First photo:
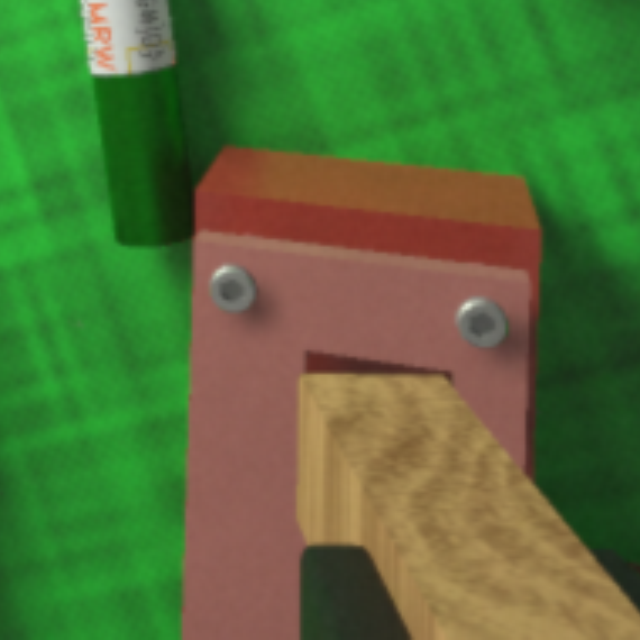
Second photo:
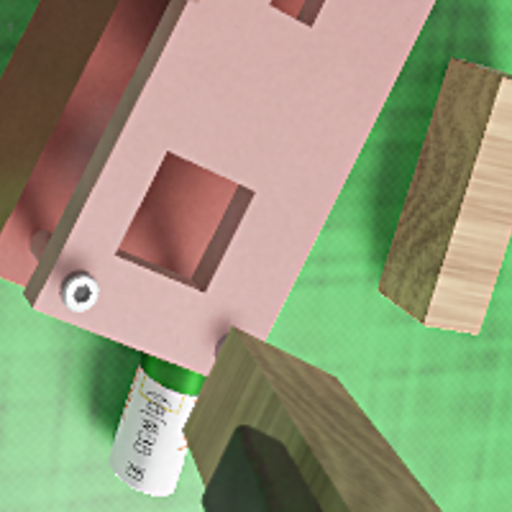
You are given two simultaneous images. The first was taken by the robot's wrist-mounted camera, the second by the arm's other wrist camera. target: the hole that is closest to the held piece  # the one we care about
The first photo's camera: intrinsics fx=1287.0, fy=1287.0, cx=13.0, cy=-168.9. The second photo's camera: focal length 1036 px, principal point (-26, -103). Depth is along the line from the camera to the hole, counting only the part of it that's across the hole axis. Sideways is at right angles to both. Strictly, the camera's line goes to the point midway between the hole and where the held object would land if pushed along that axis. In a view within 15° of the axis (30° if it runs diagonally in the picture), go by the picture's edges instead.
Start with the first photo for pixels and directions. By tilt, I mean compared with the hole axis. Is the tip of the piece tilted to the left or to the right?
The tip is tilted to the left.
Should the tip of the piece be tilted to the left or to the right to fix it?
The tip should be tilted to the right.
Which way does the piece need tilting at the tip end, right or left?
Right
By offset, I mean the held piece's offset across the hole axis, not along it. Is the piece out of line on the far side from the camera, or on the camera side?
On the camera side, 12 mm.
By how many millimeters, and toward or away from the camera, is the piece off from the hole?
12 mm toward the camera.
